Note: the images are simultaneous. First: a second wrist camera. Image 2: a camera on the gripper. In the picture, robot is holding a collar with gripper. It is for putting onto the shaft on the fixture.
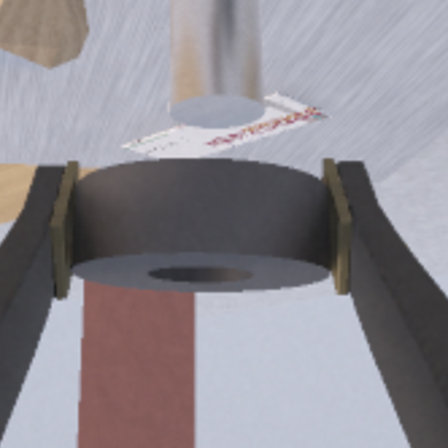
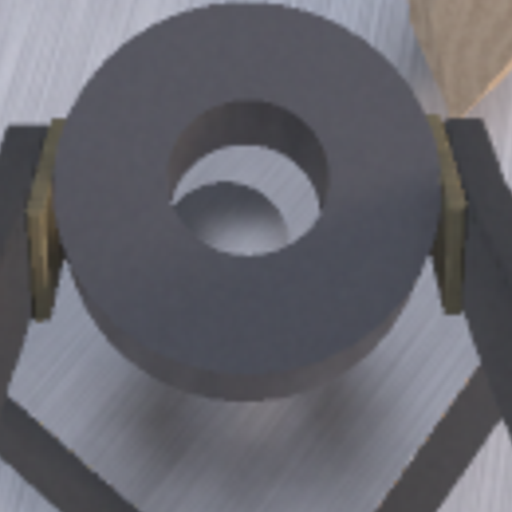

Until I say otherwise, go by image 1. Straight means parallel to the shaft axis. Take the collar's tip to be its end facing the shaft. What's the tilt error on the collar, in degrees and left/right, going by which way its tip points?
2° right
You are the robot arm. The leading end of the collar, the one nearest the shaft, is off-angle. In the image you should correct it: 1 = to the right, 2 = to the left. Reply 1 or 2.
2
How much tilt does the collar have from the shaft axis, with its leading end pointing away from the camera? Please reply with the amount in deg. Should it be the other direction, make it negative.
-3
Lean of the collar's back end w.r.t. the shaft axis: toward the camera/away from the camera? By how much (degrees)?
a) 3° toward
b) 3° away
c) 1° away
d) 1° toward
b
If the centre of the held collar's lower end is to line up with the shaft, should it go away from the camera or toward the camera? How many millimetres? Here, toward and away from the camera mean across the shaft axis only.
0 mm
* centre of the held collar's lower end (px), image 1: [202, 189]
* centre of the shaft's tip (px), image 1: [217, 112]
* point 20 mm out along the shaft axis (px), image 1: [219, 213]
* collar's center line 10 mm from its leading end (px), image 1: [201, 243]
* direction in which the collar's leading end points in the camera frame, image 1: [0.01, -0.92, 0.39]
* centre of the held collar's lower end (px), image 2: [245, 216]
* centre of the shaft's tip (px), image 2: [223, 246]
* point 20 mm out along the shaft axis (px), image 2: [221, 207]
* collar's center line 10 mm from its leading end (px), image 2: [247, 190]
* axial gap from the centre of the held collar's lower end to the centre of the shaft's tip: 15 mm
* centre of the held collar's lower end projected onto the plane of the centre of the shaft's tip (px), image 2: [245, 245]
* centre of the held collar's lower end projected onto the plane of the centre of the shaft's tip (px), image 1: [201, 112]
